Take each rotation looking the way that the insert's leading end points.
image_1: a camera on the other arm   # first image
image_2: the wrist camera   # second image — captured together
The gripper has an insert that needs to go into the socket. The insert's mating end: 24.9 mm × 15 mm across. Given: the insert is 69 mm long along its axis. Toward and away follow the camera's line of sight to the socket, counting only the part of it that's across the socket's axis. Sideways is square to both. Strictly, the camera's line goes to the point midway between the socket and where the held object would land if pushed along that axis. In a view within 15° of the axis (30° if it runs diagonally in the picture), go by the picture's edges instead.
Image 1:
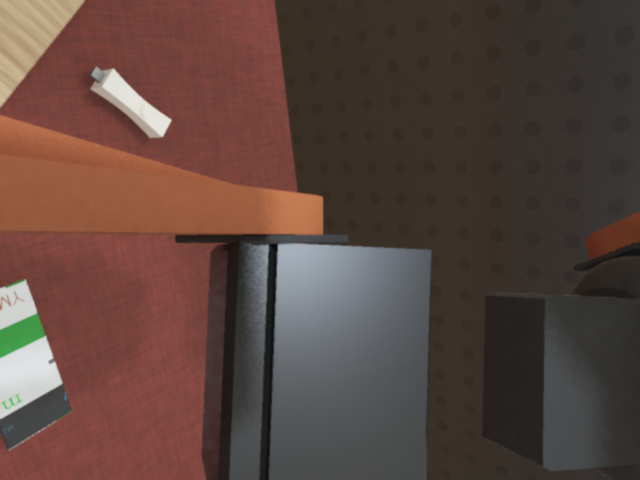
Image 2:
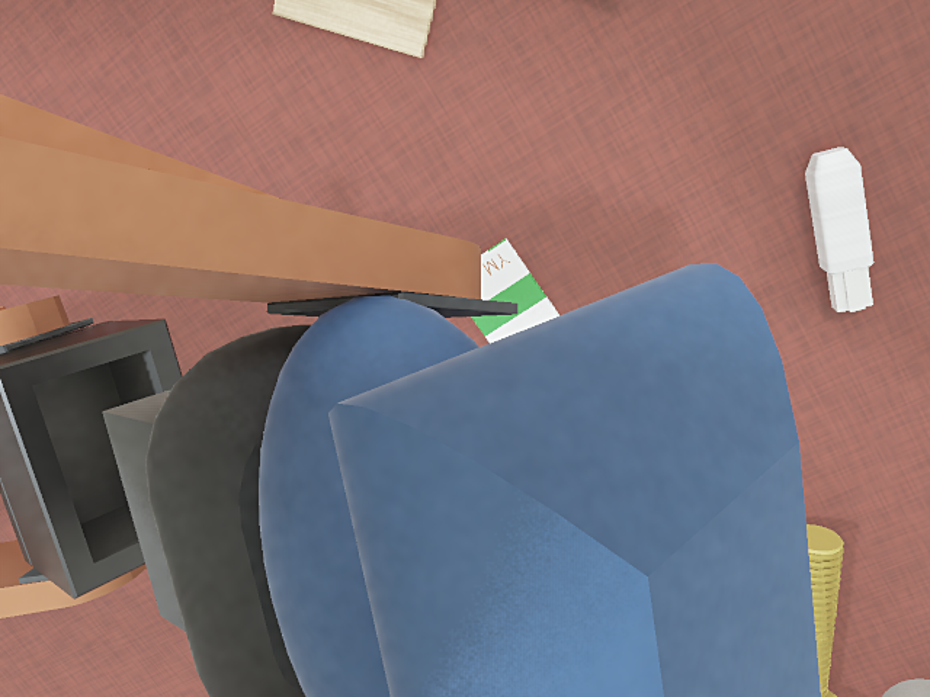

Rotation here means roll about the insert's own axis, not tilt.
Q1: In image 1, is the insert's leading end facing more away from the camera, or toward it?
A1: toward

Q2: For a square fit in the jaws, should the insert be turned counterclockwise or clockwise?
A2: clockwise

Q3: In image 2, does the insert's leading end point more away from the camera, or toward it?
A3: away

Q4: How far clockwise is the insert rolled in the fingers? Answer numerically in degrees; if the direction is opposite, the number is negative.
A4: -16
